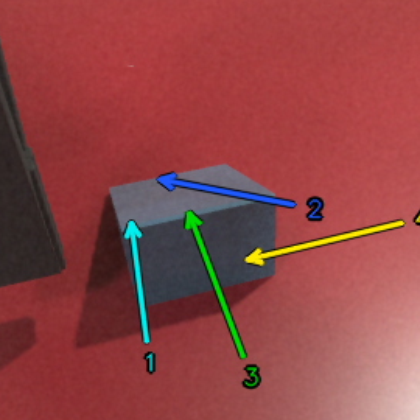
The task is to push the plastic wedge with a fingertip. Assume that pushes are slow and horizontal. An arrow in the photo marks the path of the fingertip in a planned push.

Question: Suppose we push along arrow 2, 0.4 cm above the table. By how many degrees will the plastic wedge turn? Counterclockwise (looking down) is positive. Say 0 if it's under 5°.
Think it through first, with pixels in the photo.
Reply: The push goes from [293, 204] to [160, 179].
In the photo, it goes mostly left.
The center of mass is at [189, 222]. Projected to the push's height, it's at [191, 238].
The push's line passes above the center of mass.
Pushing left, above the center of mass, turns it counterclockwise.
Answer: 45
